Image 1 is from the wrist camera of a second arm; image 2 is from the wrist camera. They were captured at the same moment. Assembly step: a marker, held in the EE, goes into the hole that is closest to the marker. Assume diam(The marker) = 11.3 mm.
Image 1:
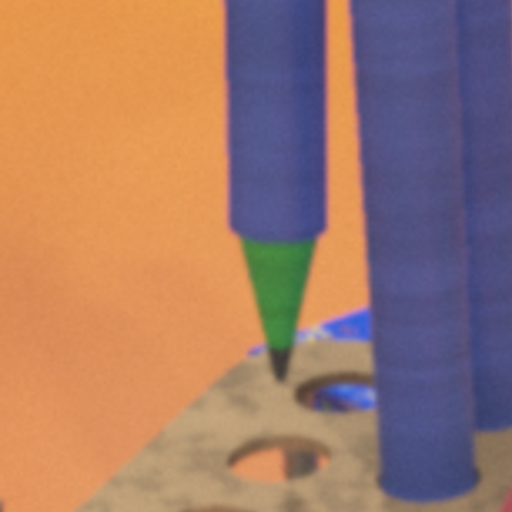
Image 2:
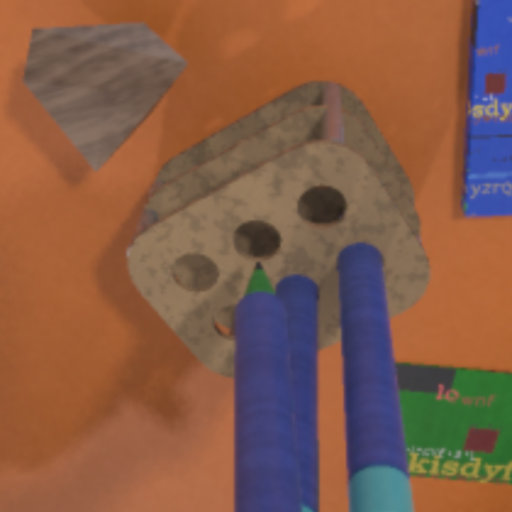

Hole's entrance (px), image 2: (257, 241)
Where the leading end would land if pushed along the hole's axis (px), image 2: (261, 241)
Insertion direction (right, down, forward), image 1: [-0.01, 0.87, 0.49]
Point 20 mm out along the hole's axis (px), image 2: (251, 287)
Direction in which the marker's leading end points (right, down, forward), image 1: [-0.07, 0.90, 0.44]
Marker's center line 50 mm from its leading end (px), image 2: (264, 412)

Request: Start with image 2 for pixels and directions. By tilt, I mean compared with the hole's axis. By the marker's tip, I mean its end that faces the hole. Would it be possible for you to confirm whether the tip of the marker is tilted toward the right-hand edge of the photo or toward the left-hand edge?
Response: It is tilted toward the left-hand edge.

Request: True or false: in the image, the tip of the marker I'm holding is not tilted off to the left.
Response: False

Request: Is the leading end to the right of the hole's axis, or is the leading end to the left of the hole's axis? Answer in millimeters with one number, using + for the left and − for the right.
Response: -1.0

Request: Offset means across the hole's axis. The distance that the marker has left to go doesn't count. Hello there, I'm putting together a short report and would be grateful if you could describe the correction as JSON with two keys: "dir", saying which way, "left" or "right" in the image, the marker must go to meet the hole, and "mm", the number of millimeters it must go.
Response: {"dir": "left", "mm": 1.0}
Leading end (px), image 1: (280, 381)
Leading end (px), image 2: (258, 263)
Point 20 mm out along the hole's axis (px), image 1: (265, 305)
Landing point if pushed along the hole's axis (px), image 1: (287, 455)
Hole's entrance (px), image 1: (279, 457)

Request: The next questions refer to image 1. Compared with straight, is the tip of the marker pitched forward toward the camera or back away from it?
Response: The tip is pitched forward toward the camera.

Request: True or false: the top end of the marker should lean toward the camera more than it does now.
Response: True
